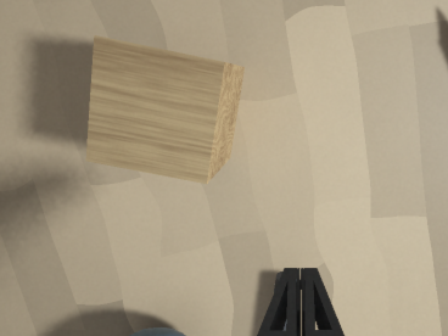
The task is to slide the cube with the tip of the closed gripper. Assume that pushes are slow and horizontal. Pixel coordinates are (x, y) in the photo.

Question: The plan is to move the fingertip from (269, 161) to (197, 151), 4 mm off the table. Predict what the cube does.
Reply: It slides, and turns clockwise by about 30° (seen from above).
